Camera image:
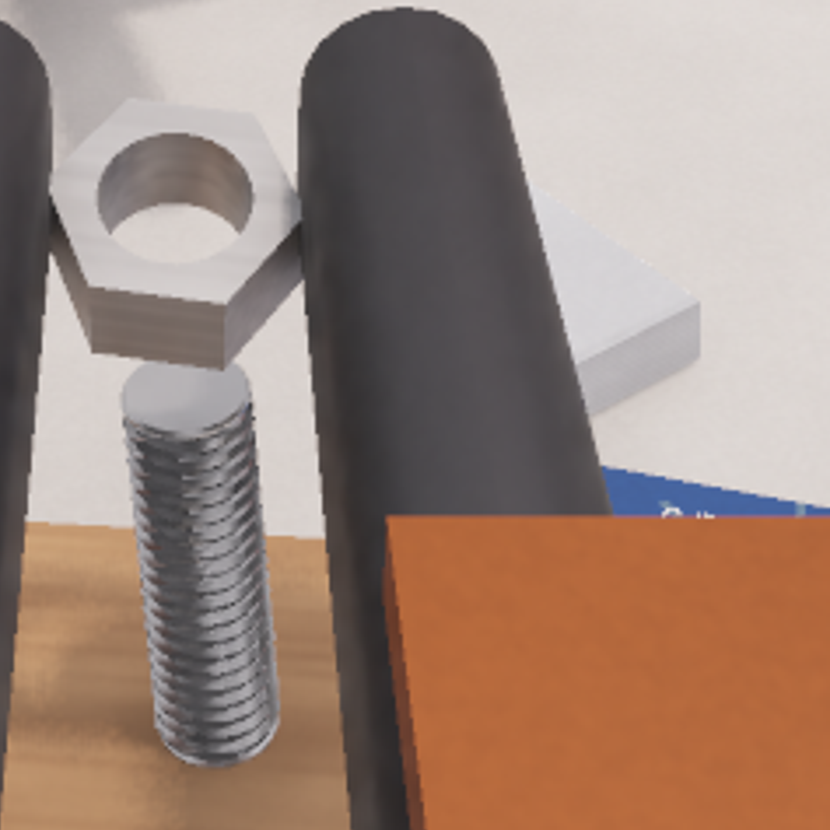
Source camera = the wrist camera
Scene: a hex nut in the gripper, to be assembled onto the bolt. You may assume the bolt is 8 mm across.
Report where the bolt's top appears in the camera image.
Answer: (185, 389)

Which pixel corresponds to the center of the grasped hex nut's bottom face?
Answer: (174, 267)

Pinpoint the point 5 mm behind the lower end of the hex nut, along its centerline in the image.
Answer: (174, 215)

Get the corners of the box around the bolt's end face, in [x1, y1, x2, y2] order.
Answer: [120, 346, 250, 433]

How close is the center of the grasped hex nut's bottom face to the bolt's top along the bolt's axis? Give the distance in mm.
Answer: 8 mm

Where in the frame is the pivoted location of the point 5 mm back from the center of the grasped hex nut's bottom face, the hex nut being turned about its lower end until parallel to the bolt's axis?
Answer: (167, 193)

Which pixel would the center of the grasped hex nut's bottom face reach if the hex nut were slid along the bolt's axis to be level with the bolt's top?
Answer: (185, 376)

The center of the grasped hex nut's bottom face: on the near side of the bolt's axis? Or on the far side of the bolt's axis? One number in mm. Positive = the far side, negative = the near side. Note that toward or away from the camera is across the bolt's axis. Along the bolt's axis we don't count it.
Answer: 1

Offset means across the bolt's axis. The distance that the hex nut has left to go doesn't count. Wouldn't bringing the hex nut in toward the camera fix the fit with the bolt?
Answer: Yes

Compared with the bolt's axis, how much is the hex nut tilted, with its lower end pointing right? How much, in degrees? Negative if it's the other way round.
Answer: -3.3

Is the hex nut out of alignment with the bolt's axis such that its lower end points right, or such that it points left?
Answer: Left

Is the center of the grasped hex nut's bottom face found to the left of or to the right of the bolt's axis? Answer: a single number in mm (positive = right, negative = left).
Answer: 0

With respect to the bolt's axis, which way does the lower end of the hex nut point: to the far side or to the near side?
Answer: Far side
